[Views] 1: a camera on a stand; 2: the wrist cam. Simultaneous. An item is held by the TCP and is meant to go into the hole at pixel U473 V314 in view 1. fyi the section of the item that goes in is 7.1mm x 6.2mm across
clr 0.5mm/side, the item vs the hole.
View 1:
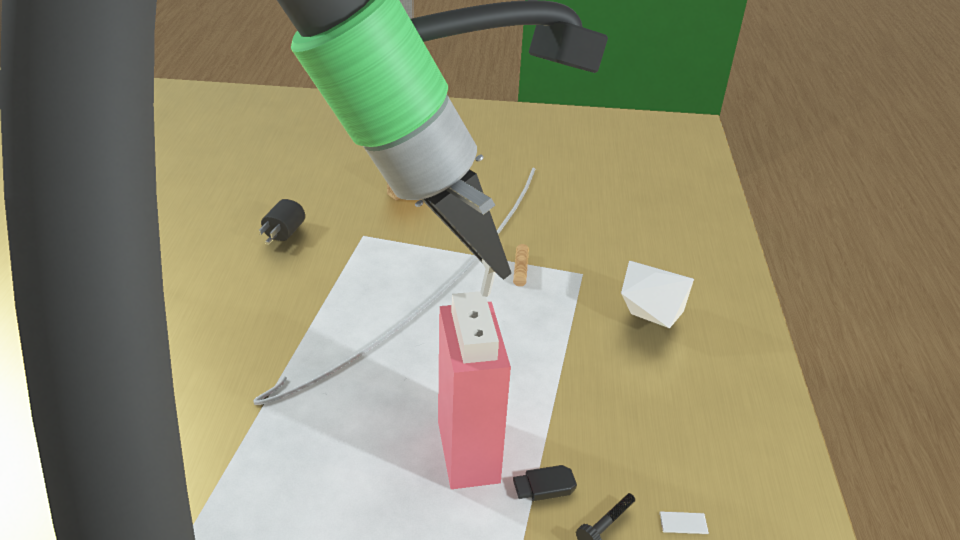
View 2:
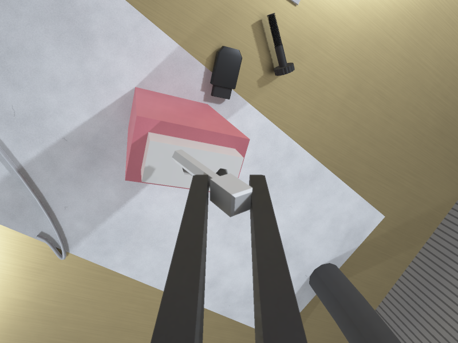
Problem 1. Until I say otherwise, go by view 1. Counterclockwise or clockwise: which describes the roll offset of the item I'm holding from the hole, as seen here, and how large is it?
Counterclockwise, 15°.
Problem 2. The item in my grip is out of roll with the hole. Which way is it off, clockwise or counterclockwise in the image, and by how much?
Counterclockwise, by 15°.
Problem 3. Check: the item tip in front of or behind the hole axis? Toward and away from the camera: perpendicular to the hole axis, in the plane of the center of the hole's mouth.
behind
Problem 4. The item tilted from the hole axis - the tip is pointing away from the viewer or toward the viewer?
away
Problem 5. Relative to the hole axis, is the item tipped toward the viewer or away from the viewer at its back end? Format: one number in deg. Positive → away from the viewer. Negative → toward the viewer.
-21
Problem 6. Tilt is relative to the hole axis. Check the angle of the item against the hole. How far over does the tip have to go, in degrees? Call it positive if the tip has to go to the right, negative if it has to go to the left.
+5°
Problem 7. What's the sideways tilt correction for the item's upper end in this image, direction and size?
Left, 5°
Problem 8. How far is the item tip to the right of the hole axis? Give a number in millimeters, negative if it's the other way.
7.3
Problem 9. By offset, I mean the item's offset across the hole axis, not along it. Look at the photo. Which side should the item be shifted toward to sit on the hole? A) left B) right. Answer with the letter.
A
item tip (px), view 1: (485,292)
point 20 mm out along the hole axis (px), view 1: (474,291)
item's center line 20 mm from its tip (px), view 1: (488,278)
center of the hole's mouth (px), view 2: (189,169)
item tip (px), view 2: (178,155)
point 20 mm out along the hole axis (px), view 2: (196,183)
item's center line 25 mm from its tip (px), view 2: (204,175)
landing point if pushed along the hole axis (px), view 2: (175,149)
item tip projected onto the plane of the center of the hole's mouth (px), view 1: (484,303)
